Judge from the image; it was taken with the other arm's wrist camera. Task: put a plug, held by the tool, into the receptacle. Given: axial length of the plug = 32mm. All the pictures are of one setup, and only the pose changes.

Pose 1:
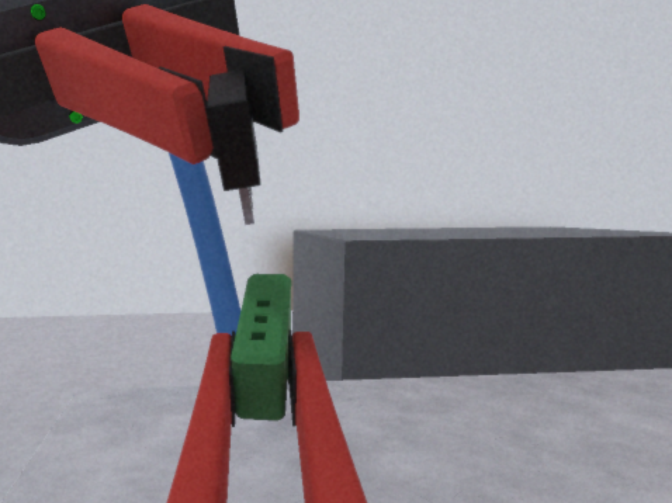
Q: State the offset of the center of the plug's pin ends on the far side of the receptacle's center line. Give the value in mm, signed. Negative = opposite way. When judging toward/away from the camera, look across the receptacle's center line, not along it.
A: +9.5
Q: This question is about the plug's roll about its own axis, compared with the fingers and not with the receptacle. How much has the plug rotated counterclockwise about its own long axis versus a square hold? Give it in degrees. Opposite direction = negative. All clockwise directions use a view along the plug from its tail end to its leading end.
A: -29.7
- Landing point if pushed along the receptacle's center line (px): (252, 300)

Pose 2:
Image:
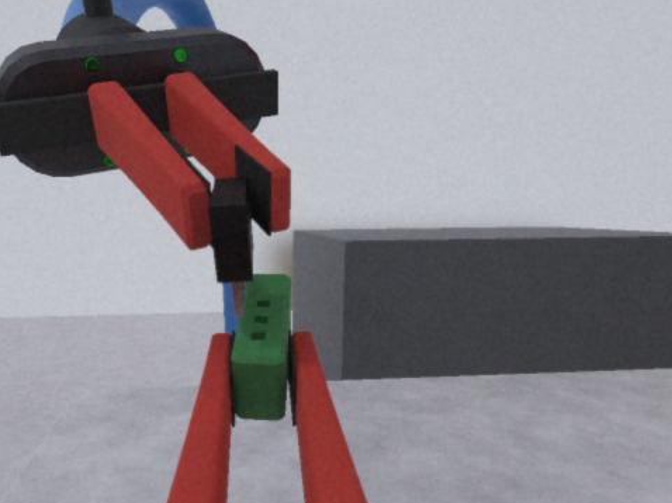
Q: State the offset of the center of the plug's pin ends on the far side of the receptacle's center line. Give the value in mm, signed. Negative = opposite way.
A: +1.1
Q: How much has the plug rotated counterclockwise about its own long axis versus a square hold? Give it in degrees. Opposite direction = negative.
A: -22.5
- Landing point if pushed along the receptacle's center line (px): (241, 316)

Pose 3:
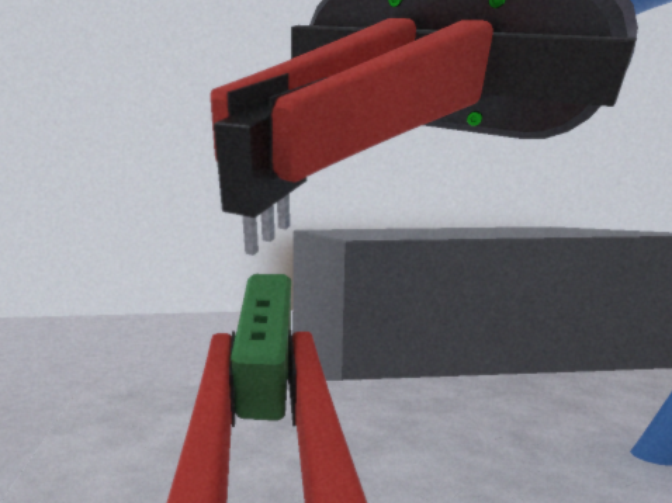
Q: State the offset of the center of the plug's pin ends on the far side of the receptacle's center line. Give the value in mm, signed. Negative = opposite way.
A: -2.1
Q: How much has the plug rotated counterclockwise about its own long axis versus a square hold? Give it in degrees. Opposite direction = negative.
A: +5.2
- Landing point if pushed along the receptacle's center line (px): (270, 322)

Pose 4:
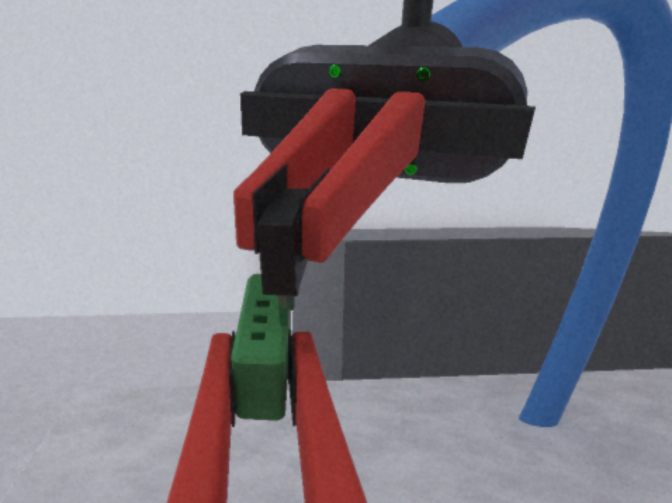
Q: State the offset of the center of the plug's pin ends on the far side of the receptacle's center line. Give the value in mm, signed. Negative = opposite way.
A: +4.4
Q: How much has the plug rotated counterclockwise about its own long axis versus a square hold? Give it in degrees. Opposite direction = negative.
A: +10.4
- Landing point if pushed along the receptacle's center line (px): (289, 309)

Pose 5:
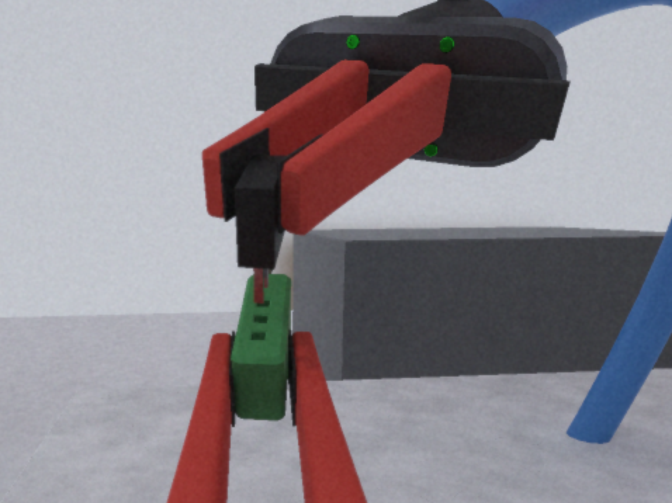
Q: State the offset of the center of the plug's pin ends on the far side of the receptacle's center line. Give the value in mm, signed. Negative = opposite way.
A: -1.5
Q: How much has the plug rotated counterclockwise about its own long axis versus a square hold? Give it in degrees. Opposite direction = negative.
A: +20.9
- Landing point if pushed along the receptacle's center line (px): (264, 321)

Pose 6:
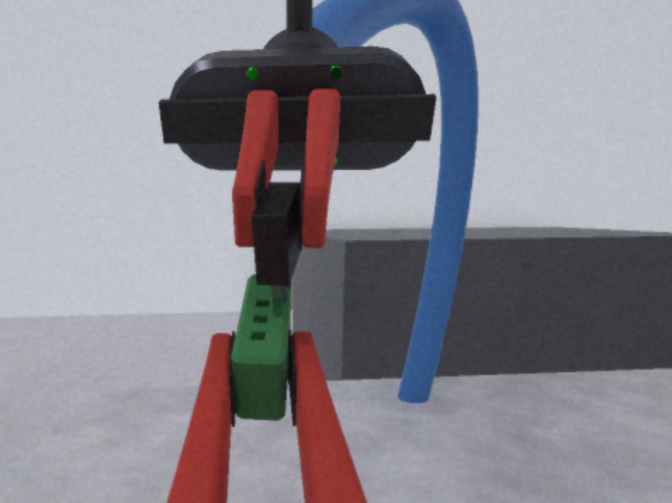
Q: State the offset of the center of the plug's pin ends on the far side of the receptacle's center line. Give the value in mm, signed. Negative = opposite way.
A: +9.0
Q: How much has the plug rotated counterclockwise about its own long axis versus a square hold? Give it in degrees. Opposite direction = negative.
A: -6.5
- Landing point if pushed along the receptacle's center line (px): (282, 300)

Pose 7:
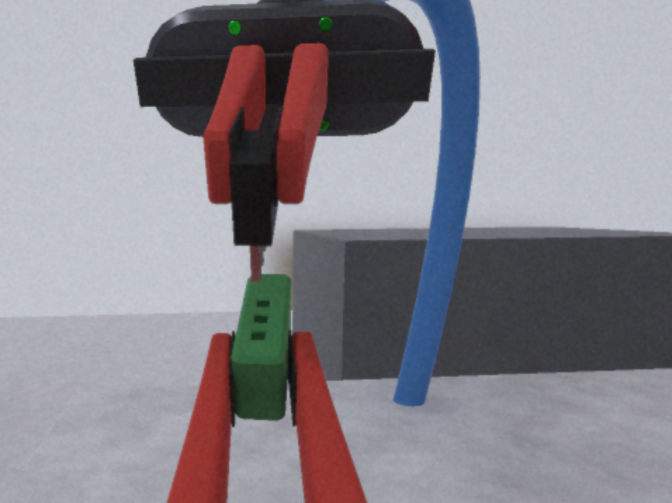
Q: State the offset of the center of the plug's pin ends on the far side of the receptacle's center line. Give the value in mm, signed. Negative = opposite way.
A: 0.0
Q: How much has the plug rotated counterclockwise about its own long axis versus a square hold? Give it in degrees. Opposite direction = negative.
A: 0.0
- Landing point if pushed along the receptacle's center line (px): (261, 318)
